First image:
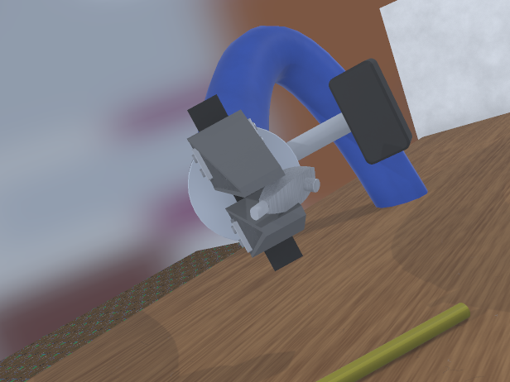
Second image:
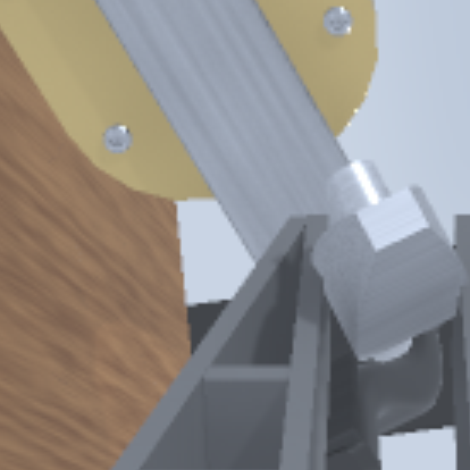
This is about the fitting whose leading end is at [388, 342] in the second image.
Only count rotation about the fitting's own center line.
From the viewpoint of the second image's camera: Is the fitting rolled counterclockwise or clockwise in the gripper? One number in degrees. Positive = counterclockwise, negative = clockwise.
27

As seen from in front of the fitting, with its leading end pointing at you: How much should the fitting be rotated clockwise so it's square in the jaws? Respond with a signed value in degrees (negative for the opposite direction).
-27

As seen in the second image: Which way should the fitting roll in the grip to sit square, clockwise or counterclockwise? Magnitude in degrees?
27° clockwise

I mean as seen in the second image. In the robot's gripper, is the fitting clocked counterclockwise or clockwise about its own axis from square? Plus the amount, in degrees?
27° counterclockwise
